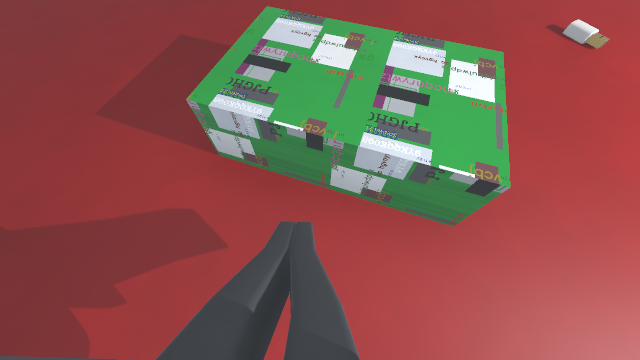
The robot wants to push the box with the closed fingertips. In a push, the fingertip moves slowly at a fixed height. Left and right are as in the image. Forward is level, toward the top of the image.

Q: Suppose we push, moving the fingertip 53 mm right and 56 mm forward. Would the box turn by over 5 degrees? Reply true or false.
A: true

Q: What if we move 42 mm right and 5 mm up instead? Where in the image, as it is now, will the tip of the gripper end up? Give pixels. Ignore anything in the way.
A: [397, 239]

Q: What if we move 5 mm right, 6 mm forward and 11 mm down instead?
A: [309, 237]

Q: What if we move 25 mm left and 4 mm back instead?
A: [236, 251]

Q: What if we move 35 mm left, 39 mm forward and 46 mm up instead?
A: [187, 92]
